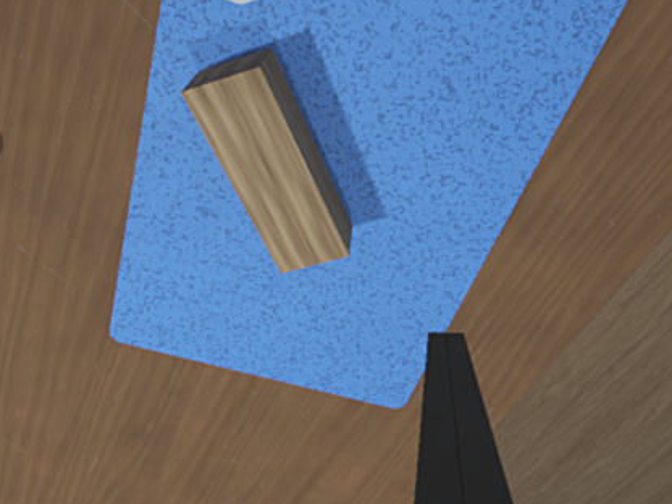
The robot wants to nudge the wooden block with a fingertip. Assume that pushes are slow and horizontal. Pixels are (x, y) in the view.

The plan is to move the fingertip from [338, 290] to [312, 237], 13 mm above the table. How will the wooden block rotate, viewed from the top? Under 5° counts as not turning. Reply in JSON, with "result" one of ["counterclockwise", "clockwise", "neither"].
{"result": "neither"}
